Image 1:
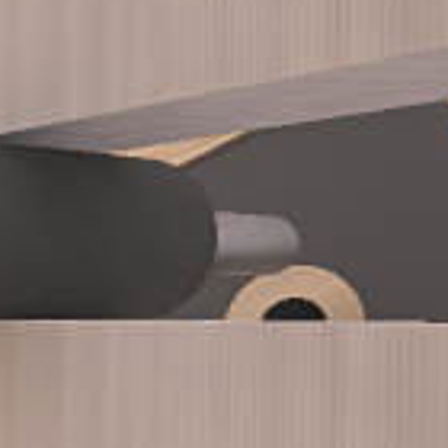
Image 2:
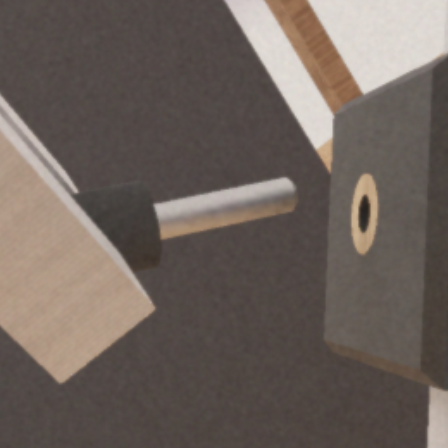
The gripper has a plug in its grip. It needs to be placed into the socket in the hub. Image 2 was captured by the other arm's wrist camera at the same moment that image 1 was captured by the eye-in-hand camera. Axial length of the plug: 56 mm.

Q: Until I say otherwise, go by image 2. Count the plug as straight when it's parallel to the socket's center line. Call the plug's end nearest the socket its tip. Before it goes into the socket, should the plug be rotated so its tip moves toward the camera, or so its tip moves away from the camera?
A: It should be rotated so its tip moves toward the camera.

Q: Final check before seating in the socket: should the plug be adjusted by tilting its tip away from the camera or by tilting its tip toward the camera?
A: It should be adjusted by tilting its tip 11° toward the camera.
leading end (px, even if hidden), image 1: (272, 246)
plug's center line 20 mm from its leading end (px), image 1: (120, 238)
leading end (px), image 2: (292, 193)
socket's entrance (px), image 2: (364, 213)

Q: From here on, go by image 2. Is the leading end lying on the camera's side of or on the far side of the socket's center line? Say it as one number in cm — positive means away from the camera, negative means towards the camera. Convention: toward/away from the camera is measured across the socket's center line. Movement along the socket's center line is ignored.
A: 0.32

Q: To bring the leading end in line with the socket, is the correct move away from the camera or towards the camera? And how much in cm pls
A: 0.32 cm towards
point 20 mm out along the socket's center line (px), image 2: (190, 206)
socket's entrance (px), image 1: (292, 328)
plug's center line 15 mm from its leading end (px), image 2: (171, 219)
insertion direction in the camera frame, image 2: [1.00, 0.04, 0.09]
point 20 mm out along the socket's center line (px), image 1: (199, 245)

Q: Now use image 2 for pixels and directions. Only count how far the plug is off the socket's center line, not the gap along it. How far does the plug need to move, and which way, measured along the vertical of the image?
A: 1.9 mm toward the bottom

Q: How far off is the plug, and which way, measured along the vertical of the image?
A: 1.9 mm toward the top
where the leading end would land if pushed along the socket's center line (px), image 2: (356, 196)
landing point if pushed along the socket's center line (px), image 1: (304, 277)

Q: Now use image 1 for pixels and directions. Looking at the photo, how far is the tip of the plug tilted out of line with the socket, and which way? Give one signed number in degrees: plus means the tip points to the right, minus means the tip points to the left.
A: 11°

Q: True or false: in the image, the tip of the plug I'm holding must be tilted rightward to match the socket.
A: False

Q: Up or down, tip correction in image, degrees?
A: Down 13°

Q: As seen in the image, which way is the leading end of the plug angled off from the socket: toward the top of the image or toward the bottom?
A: top
